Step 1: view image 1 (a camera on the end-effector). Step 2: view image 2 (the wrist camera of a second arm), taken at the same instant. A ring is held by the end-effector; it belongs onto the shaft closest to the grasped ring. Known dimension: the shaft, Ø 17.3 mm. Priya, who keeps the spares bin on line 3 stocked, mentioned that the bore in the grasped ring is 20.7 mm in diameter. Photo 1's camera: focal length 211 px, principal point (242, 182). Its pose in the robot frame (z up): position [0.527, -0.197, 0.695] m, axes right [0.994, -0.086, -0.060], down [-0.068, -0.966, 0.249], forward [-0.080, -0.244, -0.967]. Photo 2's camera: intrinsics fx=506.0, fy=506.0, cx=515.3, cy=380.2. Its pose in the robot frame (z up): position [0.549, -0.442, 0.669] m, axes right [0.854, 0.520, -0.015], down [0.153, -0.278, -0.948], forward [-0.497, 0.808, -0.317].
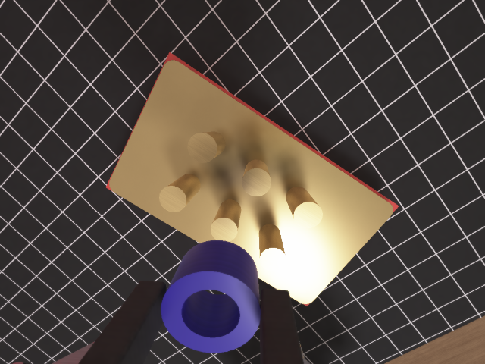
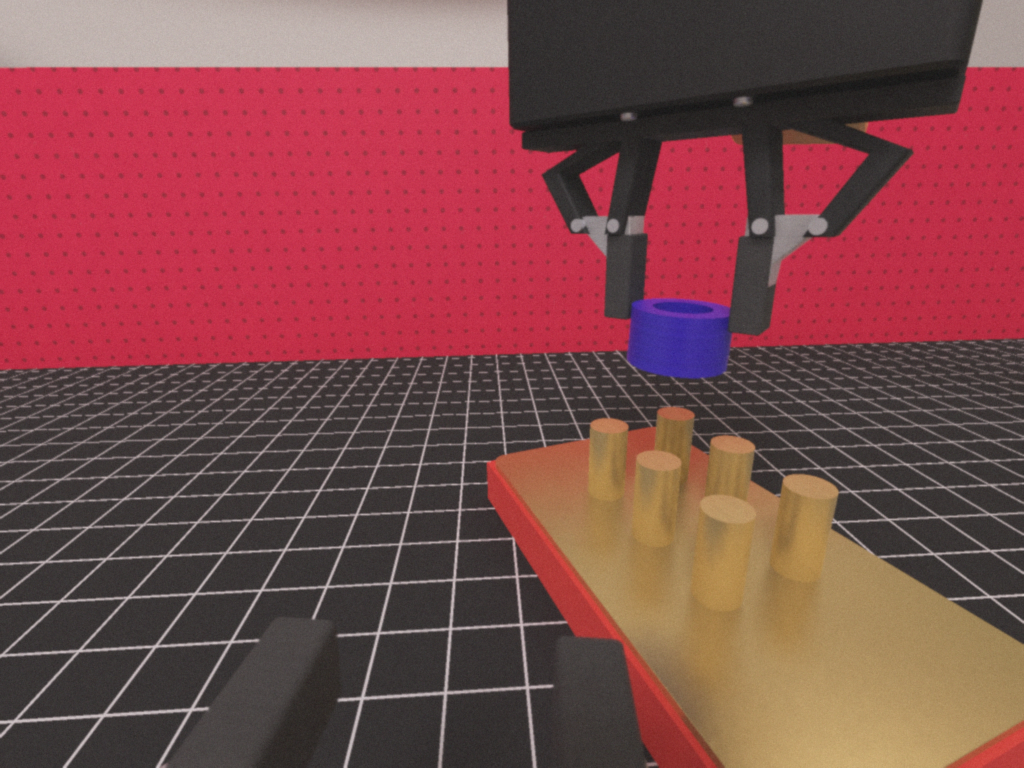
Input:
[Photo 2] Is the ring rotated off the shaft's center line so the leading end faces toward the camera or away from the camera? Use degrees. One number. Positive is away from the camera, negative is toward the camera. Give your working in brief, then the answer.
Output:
If it were straight, the ring would be seen about 74° from end-on
It's seen about 74° from end-on
Its back end leans 74 - 74 = 0°
Answer: 0

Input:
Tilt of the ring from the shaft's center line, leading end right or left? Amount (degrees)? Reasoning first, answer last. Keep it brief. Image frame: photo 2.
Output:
Leading end at (675, 362)
20 mm back along its center line: (682, 308)
If it were straight, that would be at (680, 308)
The difference has a component of 2.3 px right
At about 2.96 px/mm, that's 2.3 / 2.96 = 0.8 mm
Its back end leans asin(0.8 / 20) = 2° that way, so its leading end points left
Answer: left, 2 degrees

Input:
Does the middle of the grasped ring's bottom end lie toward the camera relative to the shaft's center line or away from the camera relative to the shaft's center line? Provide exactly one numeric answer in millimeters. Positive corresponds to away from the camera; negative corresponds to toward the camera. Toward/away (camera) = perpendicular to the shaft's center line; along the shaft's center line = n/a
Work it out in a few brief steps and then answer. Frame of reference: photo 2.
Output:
Photo 2: leading end at (675, 362), shaft at (658, 460)
Photo 1: leading end at (218, 275), shaft at (224, 230)
Let g be the gap along the axis, d the offset away from photo 2's camera, and s the offset to the right in photo 2
s ≈ 3.0 mm
In photo 2 it looks 36.0 mm out along the axis: 0.89 g + 0.45 d = 36.0
In photo 1 it looks 19.4 mm out along the axis: 0.48 g - 0.71 d - 0.51 s = 19.4
Solving: g = 41.3 mm, d = -1.6 mm
Answer: -1.6

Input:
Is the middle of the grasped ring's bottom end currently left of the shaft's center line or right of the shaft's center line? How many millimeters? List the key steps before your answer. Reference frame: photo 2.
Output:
Leading end at (675, 362), shaft at (658, 460)
Gap along the axis ≈ 41.2 mm
Pushed straight on, it lands at (666, 463)
Its miss has a component of 8.0 px right
Scale that way ≈ 2.64 px/mm
Offset = 8.0 / 2.64 = 3.0 mm
Answer: right, 3.0 mm
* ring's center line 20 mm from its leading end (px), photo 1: (210, 313)
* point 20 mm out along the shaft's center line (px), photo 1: (218, 247)
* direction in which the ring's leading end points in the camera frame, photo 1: [0.02, -0.25, 0.97]
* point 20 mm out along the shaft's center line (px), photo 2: (662, 413)
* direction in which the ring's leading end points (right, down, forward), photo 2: [-0.02, 0.94, 0.34]
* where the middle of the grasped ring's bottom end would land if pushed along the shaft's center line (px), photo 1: (229, 231)

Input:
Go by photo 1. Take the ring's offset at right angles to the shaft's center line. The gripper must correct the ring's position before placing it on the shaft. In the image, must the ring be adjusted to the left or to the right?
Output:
To the left

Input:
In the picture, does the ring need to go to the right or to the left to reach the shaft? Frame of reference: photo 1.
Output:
It needs to go to the left.
